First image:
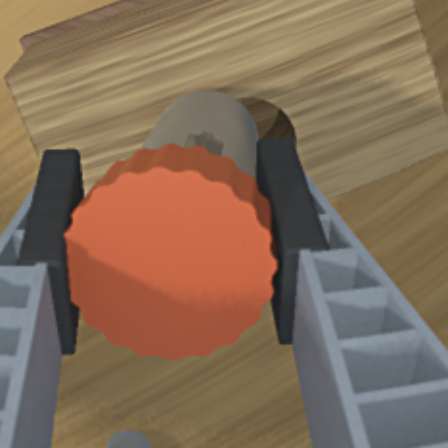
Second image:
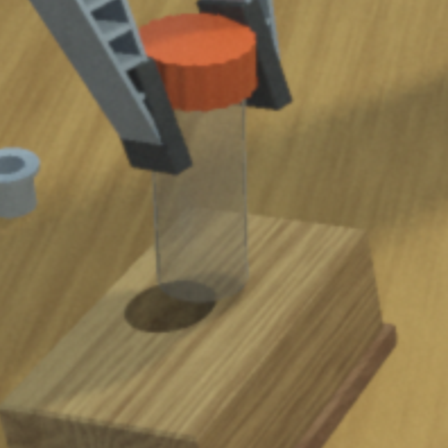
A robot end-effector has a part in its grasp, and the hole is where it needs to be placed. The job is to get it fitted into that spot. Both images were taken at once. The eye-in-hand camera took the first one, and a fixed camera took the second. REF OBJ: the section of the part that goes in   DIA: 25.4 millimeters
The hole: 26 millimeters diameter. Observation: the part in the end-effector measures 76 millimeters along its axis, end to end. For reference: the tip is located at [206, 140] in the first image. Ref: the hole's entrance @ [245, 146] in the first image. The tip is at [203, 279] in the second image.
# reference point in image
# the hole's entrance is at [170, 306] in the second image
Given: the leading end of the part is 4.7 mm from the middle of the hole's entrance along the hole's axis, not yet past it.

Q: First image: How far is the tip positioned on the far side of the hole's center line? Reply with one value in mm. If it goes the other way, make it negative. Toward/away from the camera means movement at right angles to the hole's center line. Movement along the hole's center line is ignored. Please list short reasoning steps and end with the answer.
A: The first image: tip at [206, 140], hole at [245, 146]
The second image: tip at [203, 279], hole at [170, 306]
Let g be the gap along the axis, d the offset away from the first image's camera, and s the offset to the right in the first image
s ≈ -9.2 mm
In the first image it looks -3.9 mm out along the axis: 0.37 g + 0.93 d + 0.06 s = -3.9
In the second image it looks 5.2 mm out along the axis: 0.84 g + 0.39 d - 0.37 s = 5.2
Solving: g = 4.7 mm, d = -5.5 mm
So: -5.5

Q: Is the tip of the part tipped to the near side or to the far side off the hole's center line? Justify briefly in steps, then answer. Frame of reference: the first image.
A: Tip at [206, 140]
50 mm back along its center line: [185, 209]
If it were straight, that would be at [216, 235]
The difference has a component of 29.2 px to the near side
At about 4.89 px/mm, that's 29.2 / 4.89 = 6.0 mm
Its tail end leans asin(6.0 / 50) = 7° that way, so its tip points to the far side
So: far side

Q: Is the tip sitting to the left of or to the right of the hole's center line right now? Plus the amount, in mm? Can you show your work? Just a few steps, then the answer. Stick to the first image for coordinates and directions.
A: Tip at [206, 140], hole at [245, 146]
Gap along the axis ≈ 4.7 mm
Pushed straight in, it lands at [205, 133]
Its miss has a component of 36.8 px left
Scale that way ≈ 4.02 px/mm
Offset = 36.8 / 4.02 = 9.2 mm
So: 9.2 mm left
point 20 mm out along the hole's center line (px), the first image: [253, 177]
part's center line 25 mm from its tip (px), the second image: [200, 204]
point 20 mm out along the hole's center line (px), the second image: [156, 247]
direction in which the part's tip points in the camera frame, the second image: [-0.10, 0.85, 0.52]
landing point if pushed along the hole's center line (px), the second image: [206, 293]
